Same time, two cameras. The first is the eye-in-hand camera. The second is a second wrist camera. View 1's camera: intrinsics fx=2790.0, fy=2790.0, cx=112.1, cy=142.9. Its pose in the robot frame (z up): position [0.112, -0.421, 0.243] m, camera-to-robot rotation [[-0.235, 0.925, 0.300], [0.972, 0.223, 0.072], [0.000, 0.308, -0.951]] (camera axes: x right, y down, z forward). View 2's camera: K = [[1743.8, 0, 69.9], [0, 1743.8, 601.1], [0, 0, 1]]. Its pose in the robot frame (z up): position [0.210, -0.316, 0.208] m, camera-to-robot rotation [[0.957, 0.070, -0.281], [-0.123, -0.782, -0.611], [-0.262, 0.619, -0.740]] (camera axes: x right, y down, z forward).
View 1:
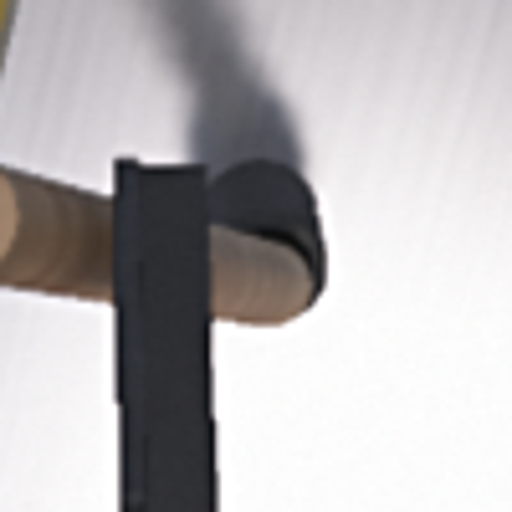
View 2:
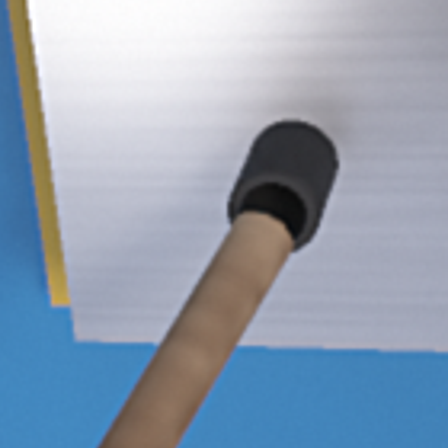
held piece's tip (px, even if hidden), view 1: [270, 287]
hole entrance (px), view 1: [267, 271]
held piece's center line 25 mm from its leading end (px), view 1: [175, 266]
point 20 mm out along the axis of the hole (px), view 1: [283, 377]
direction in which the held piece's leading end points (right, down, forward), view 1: [0.29, 0.10, 0.95]
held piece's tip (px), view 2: [266, 230]
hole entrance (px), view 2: [273, 214]
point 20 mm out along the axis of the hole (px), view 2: [233, 316]
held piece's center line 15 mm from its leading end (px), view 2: [196, 349]
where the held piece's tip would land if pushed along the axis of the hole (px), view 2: [273, 214]
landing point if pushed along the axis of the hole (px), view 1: [268, 271]

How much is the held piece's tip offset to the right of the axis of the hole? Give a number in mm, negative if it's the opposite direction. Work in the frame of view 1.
0

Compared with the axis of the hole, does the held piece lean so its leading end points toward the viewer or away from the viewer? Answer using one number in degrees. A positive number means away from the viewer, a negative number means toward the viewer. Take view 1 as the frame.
26.3

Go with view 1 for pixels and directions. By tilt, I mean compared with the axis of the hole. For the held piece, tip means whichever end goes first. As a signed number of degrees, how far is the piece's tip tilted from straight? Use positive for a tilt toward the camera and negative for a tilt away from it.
-26.3°

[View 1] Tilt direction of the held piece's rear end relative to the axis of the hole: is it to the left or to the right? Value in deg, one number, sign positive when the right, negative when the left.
-13.2

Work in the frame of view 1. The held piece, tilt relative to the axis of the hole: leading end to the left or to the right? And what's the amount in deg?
13.2 degrees right
